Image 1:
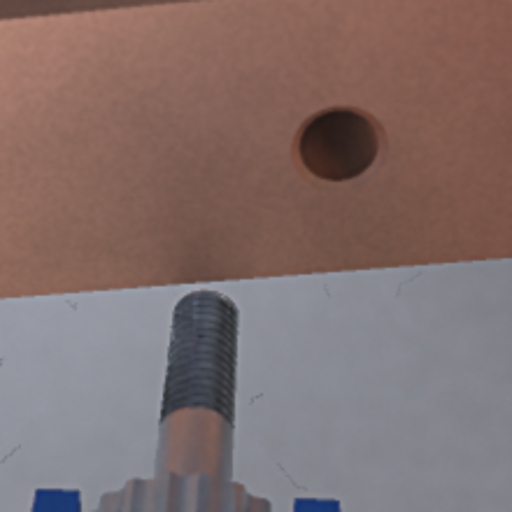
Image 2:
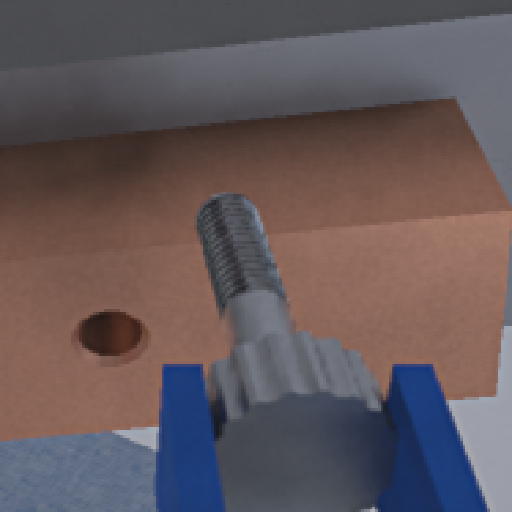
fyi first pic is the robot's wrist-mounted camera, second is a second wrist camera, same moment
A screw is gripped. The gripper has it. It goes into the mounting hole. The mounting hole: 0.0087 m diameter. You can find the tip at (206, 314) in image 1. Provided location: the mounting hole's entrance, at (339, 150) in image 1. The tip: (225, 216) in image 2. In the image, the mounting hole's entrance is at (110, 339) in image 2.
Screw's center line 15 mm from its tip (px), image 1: (198, 406)
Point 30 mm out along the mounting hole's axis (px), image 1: (379, 309)
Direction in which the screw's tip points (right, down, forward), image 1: [0.07, -0.54, 0.84]
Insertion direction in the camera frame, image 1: [0.02, -0.47, 0.88]
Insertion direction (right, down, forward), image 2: [0.00, -0.52, 0.85]
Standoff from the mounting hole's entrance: 0.5 mm
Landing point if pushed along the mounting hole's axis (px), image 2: (225, 214)
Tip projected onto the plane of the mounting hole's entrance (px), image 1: (206, 311)

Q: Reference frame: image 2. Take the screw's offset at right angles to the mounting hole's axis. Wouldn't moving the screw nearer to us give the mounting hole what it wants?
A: No

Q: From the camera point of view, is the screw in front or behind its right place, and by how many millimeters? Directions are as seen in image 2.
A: In front, 19.8 mm

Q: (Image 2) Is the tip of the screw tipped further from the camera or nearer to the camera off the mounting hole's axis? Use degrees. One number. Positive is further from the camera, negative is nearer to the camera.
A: 5

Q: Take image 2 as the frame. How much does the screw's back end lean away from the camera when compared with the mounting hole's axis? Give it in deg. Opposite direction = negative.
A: -5

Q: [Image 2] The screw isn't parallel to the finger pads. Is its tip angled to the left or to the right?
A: Left

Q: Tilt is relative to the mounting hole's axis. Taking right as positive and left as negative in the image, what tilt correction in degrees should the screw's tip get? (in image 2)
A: 3°

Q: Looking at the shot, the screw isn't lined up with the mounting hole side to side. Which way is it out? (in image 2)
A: Right

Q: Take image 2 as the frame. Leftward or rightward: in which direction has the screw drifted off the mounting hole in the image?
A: Rightward
